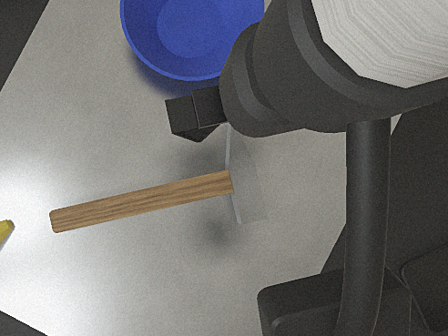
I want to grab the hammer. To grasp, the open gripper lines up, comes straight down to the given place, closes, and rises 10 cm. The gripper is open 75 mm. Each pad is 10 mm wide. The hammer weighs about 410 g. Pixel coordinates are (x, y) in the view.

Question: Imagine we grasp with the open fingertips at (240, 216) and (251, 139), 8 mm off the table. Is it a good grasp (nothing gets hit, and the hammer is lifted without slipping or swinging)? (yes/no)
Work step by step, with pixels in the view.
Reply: Way in: a finger hits the hammer at (248, 220).
Answer: no
